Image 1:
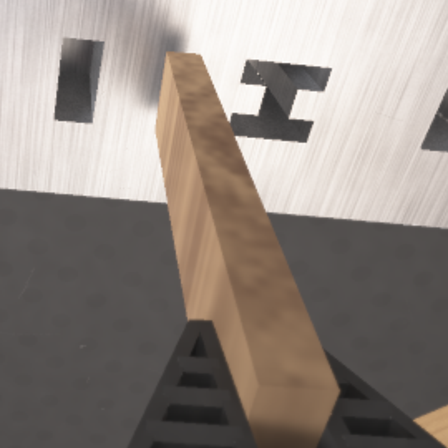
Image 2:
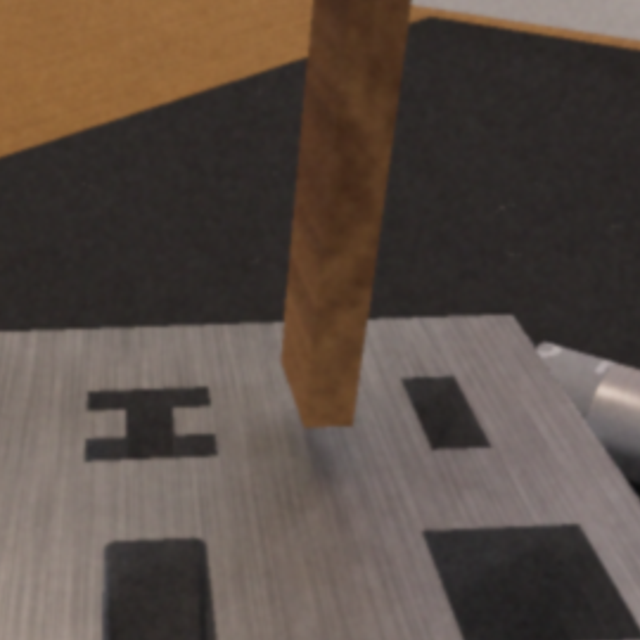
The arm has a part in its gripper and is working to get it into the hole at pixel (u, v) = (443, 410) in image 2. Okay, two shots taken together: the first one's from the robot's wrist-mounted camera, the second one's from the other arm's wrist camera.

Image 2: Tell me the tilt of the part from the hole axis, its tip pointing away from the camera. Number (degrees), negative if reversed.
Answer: -0.5
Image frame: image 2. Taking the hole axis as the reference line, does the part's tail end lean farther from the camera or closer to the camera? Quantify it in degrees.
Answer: farther, 0.5°
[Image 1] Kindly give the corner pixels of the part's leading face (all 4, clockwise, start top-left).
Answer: (166, 51), (200, 53), (186, 131), (154, 129)
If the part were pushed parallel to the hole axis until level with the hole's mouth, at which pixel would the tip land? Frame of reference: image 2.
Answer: (312, 425)
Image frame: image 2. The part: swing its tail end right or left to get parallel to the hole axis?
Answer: left
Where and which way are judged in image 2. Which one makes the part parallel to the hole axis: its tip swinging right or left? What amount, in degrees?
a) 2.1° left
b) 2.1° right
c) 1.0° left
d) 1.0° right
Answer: b
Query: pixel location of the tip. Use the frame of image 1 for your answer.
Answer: (177, 92)
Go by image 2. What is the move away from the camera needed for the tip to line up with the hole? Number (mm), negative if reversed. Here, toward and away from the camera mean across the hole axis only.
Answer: 11
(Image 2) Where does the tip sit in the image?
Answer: (315, 392)
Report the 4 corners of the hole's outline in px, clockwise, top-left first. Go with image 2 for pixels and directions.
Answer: (400, 377), (454, 375), (492, 447), (431, 449)
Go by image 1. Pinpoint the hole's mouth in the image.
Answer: (78, 82)
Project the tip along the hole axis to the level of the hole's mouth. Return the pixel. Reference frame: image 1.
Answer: (172, 80)
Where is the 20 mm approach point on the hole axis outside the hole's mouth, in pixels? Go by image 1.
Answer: (78, 114)
